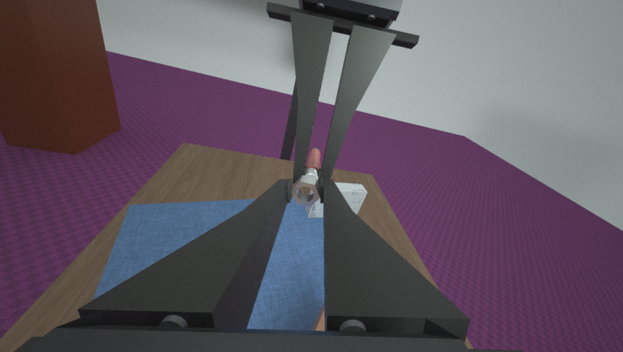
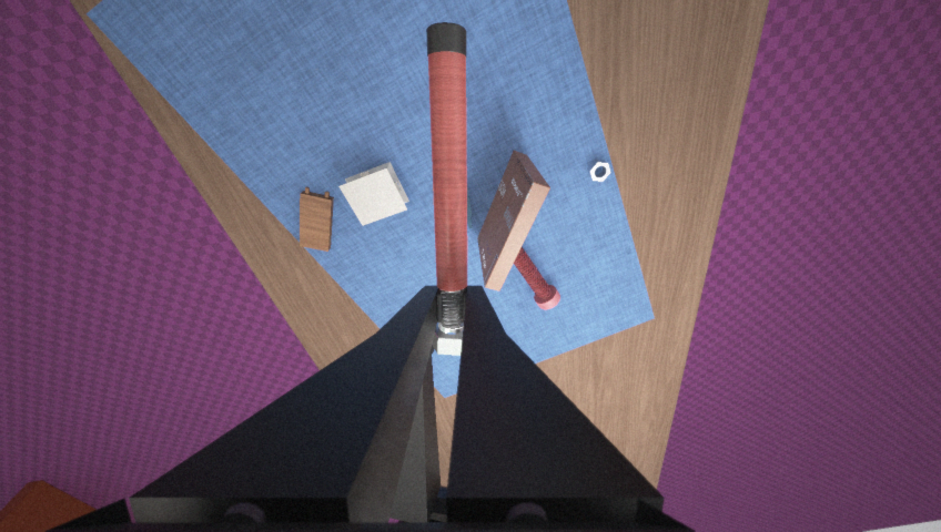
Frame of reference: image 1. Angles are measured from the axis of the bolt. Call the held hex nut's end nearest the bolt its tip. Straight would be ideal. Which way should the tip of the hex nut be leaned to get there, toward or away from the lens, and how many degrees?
Away from the lens, 11°

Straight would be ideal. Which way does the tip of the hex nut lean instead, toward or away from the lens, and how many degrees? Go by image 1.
Toward the lens, 11°

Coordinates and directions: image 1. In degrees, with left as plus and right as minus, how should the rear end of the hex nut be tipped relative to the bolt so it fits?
-5°

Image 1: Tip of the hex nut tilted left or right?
Right

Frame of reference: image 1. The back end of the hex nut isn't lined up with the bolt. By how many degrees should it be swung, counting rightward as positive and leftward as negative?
+5°

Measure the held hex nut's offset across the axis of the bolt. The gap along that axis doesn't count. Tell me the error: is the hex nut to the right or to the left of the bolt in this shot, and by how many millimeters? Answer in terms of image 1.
To the left, 1 millimeter

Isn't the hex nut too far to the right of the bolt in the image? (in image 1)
No

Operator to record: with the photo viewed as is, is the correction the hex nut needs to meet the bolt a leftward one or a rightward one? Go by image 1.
Rightward

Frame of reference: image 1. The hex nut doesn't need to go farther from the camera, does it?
No, it doesn't.

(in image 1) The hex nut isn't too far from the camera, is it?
Yes, it is.

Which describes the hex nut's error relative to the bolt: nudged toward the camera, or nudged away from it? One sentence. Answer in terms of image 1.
It's nudged away from the camera.
